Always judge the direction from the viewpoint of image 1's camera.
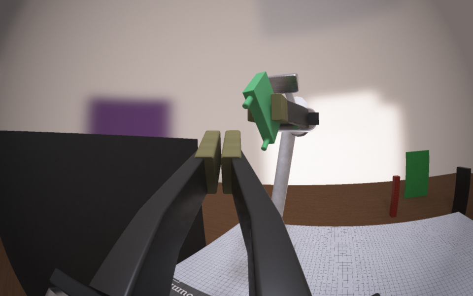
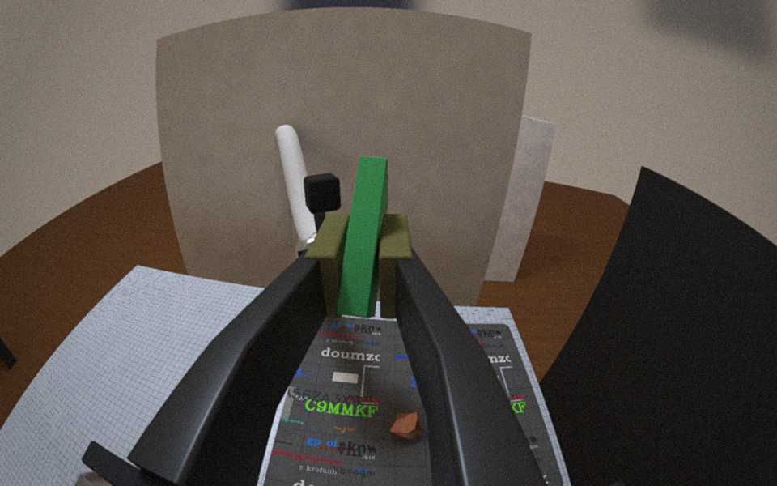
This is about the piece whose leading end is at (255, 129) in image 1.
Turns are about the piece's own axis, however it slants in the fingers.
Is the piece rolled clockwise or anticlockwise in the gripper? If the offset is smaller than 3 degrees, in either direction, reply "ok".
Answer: anticlockwise

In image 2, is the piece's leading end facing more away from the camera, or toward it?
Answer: away

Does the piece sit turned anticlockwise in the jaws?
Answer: yes
